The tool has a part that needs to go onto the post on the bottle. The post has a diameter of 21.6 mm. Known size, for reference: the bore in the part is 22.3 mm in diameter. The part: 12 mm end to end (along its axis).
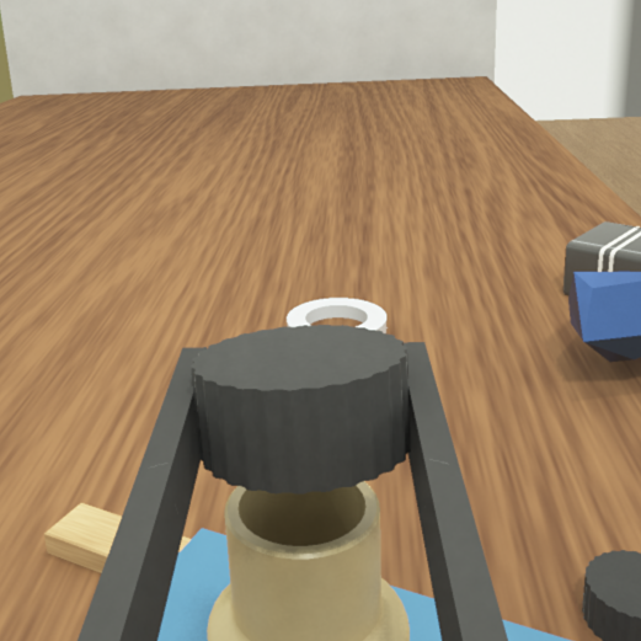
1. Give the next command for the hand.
Swing the part's top 9 degrees toward the camera, pivoting on its leading end. Move the part 1 mm left and 5 mm away from the camera. Then guide it straight on.
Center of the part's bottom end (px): (305, 445)
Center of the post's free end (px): (301, 504)
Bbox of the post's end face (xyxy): [228, 462, 376, 554]
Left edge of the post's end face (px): (227, 507)
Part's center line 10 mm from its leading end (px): (299, 370)
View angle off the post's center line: 54 degrees
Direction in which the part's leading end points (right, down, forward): [0.08, 0.98, 0.17]
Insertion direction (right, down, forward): [0.06, 0.95, 0.32]
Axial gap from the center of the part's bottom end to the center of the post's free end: 13 mm
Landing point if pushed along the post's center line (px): (309, 526)
